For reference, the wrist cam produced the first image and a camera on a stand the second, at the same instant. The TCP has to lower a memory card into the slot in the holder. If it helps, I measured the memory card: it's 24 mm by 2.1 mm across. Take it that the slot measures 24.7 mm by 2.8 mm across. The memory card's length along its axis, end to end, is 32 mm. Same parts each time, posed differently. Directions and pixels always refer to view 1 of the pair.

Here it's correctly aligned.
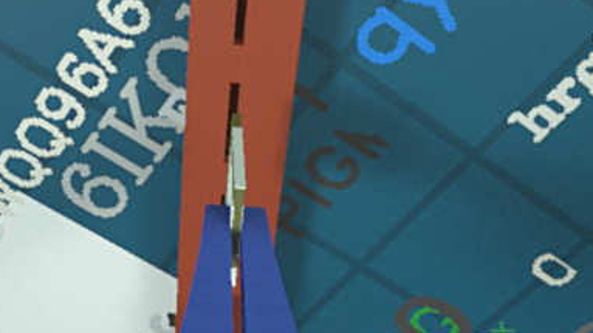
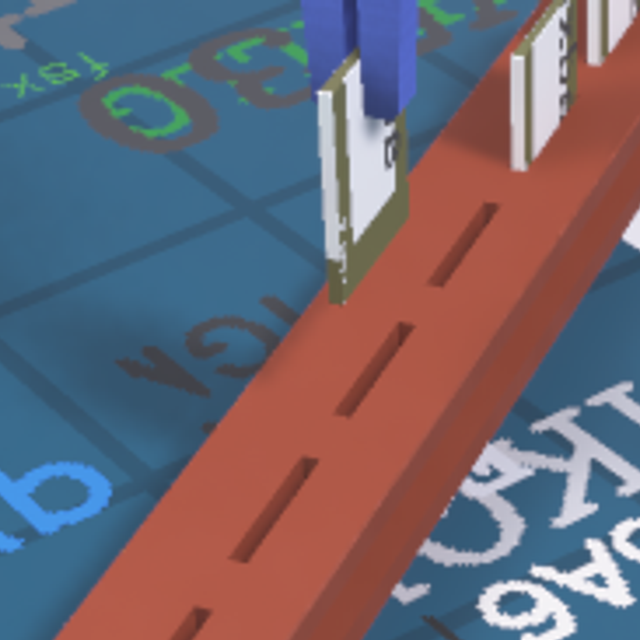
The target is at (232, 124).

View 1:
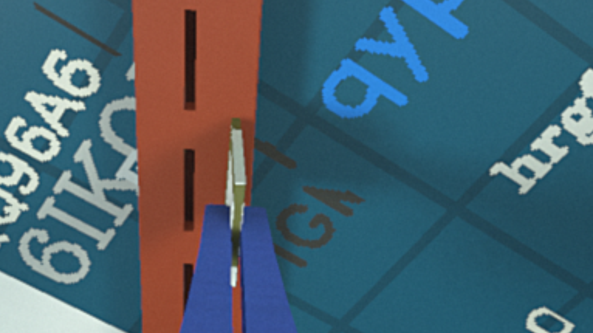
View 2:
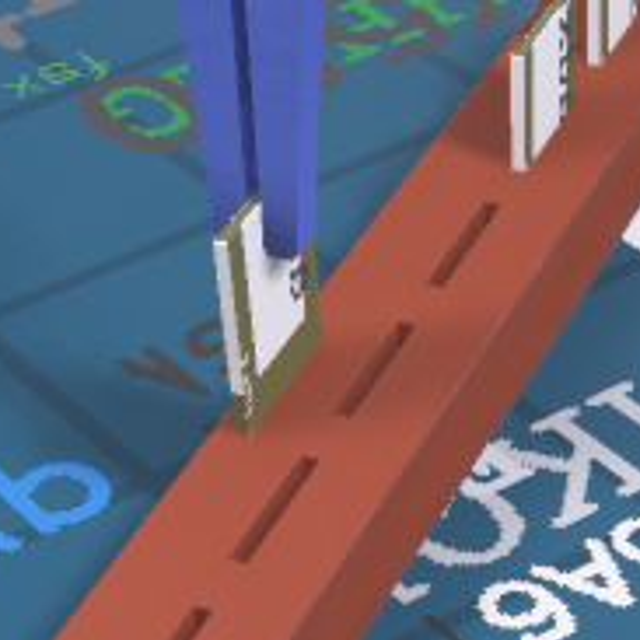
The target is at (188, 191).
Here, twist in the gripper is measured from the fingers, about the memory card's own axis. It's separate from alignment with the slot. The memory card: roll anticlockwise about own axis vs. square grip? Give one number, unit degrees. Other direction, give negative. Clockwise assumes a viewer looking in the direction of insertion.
0
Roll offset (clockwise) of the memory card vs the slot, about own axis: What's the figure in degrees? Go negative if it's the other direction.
+2
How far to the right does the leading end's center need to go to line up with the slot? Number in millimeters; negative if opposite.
-10.5
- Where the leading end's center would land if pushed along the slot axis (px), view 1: (232, 160)
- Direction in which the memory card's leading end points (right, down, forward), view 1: [0.01, -0.36, 0.93]

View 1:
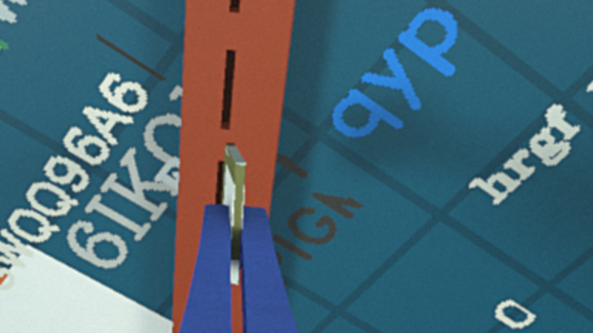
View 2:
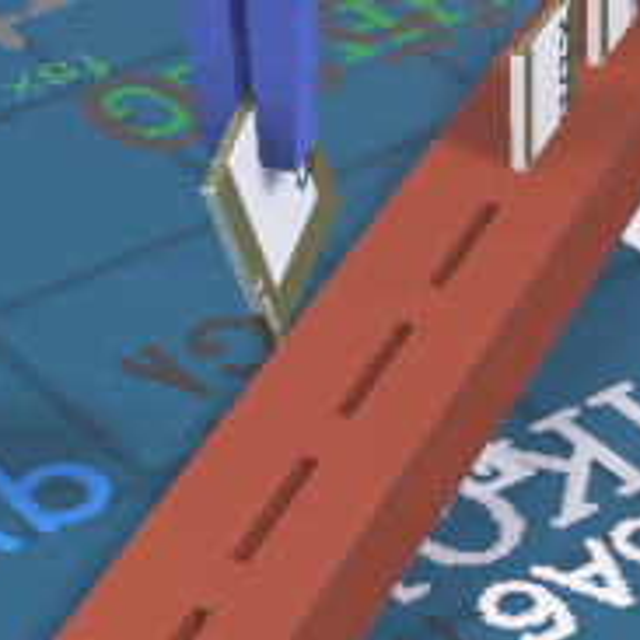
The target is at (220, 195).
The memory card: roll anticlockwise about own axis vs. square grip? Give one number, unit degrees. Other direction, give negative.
0
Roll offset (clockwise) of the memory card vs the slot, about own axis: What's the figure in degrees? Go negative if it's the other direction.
0
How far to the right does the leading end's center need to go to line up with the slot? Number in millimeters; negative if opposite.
-1.9
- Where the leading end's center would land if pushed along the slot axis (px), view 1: (226, 136)
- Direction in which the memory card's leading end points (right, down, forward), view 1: [-0.04, -0.06, 1.00]
